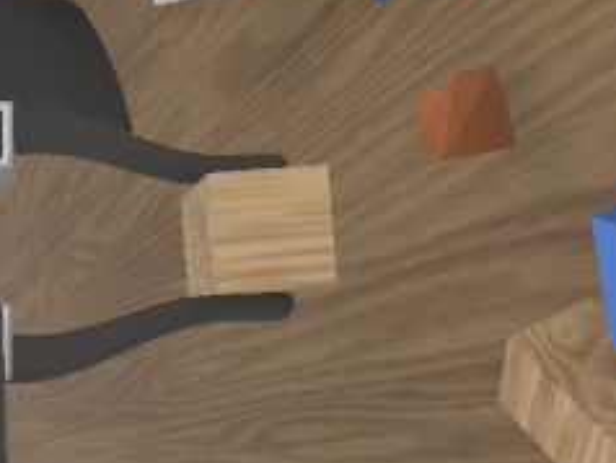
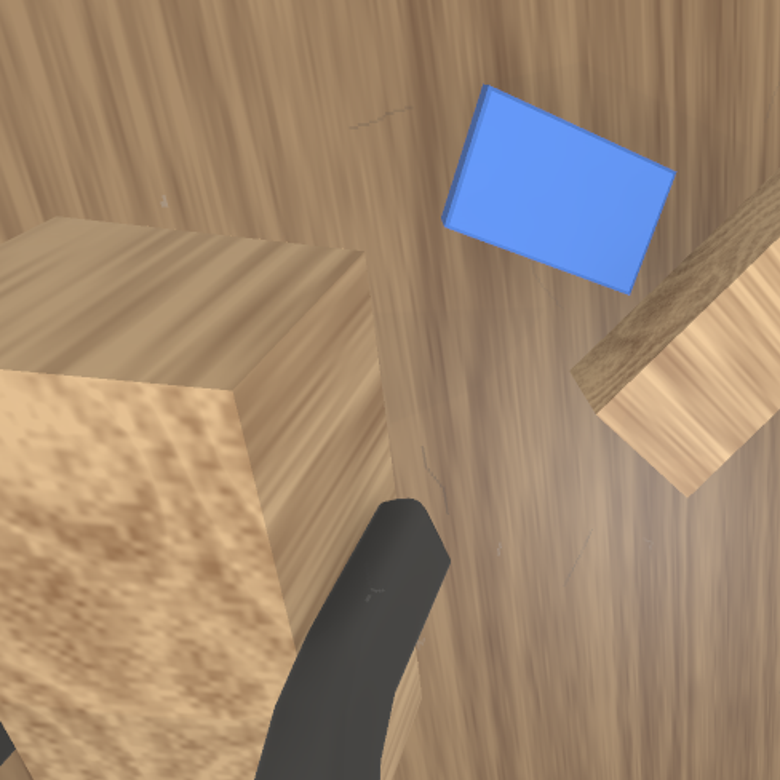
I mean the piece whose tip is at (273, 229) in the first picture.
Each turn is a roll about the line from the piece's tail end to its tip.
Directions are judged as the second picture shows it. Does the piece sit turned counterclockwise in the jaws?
Yes
